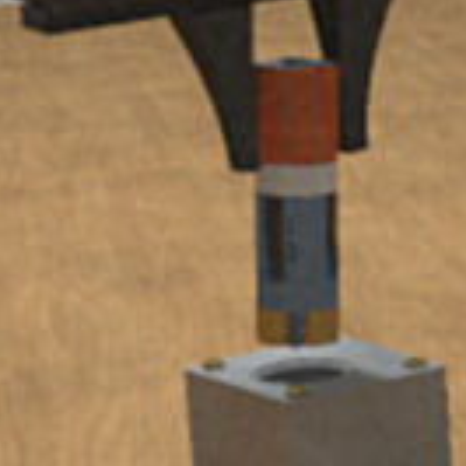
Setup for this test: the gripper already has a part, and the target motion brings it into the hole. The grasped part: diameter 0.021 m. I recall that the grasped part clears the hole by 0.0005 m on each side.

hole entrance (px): (302, 370)
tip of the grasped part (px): (297, 339)
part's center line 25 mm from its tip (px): (297, 242)
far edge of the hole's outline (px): (301, 359)
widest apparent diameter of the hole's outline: 87 px
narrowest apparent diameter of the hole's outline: 21 px
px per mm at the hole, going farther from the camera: 1.0
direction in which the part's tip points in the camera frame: [-0.01, 0.99, 0.17]
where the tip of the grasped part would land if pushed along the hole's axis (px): (300, 369)

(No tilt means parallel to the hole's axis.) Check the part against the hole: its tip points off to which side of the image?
Left

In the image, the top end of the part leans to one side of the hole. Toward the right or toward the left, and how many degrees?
Toward the right, 4°

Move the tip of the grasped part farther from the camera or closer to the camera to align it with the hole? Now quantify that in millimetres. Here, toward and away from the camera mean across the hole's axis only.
Unclear from this view: probably between 5.0 mm closer and 11.0 mm farther. A closer look or another angle would help.
